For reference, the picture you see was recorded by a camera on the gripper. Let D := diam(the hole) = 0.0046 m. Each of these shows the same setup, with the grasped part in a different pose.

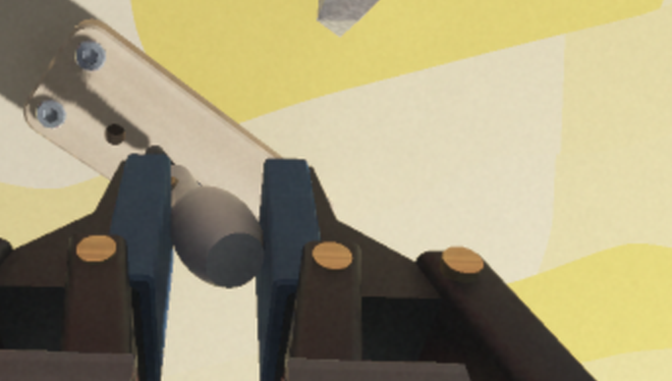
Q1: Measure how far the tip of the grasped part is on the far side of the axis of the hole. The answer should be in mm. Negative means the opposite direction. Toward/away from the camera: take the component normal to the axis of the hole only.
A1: 3.0
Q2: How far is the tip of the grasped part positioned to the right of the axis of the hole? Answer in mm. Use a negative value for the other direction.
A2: 8.1
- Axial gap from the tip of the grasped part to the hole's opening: 2.7 mm

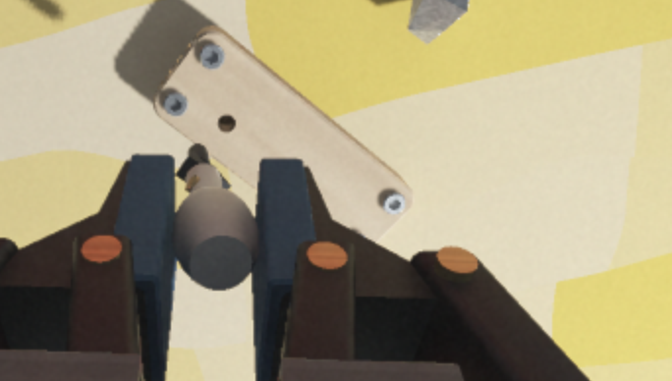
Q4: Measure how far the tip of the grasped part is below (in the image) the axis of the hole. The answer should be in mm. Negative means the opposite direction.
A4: 0.0
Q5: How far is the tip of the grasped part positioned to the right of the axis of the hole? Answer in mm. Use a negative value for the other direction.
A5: -6.3
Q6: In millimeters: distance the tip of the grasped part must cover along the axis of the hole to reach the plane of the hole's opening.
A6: Can't tell exactly when looking along the axis: roughly 14 to 30 mm. A look from the side would settle it.

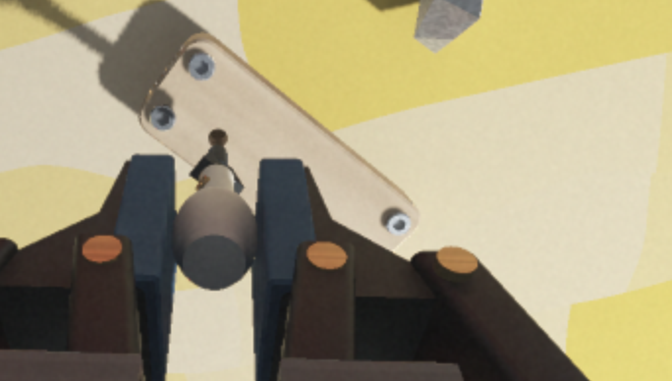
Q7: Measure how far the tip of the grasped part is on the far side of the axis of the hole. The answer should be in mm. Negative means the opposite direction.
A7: 0.0
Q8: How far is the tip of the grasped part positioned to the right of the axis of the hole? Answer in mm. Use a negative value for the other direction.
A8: 0.0
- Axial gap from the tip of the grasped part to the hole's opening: 11.5 mm

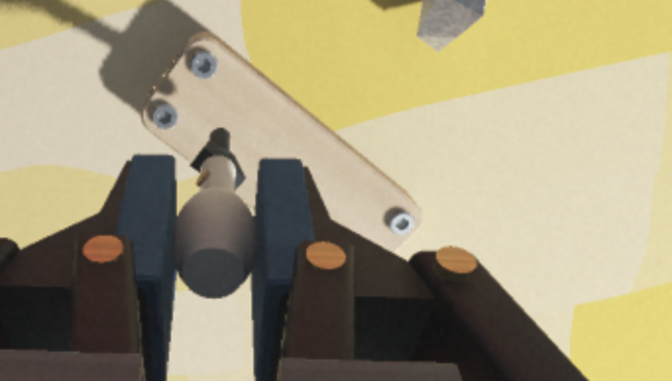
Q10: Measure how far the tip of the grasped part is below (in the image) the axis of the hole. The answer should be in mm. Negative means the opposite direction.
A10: -3.2
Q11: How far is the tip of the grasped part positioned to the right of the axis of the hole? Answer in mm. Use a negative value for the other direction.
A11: -0.2
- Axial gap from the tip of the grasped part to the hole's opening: 11.4 mm

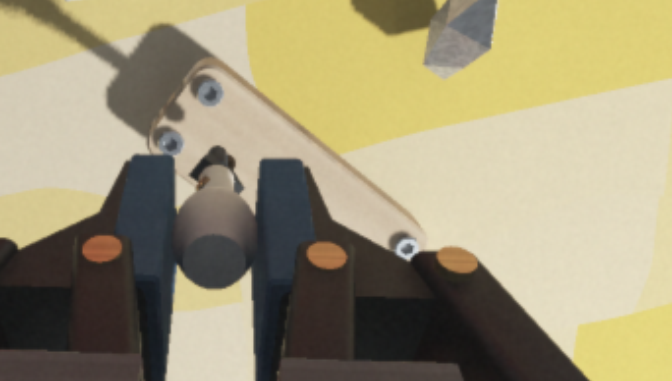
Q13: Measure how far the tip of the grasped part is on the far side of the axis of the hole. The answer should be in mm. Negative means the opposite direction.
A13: -5.0
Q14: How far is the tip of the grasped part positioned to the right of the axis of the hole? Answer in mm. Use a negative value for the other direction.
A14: -1.9
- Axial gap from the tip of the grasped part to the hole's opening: 8.9 mm

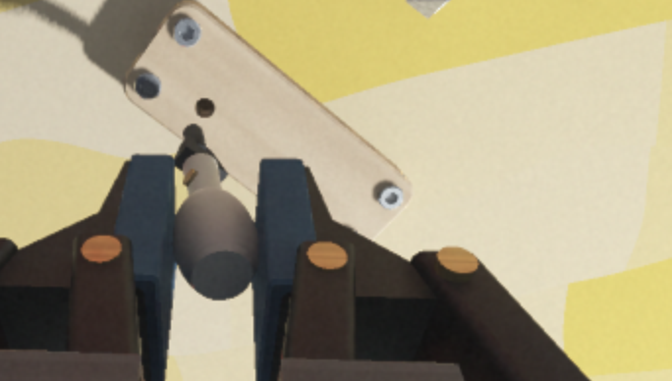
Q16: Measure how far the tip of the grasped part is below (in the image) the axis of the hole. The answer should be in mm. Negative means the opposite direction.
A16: 2.4
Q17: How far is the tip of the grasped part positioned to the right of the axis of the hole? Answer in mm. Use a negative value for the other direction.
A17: -2.2
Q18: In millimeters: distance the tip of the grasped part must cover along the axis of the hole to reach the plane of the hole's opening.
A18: Can't tell exactly when looking along the axis: roughly 2 to 17 mm. A look from the side would settle it.

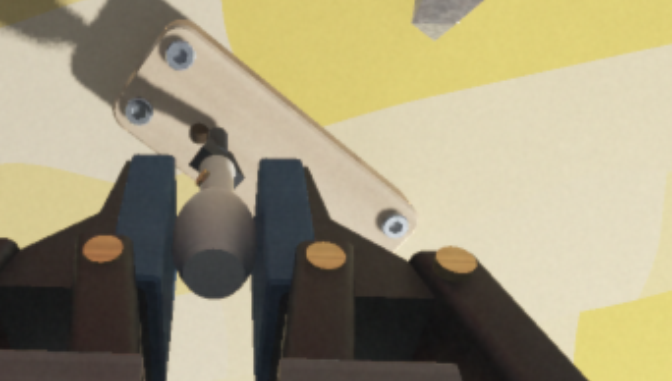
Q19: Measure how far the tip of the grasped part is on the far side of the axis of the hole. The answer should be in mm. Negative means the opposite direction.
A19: -0.5
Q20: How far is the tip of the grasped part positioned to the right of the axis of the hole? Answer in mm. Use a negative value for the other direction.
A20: 3.9
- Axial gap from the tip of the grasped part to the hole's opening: 1.7 mm
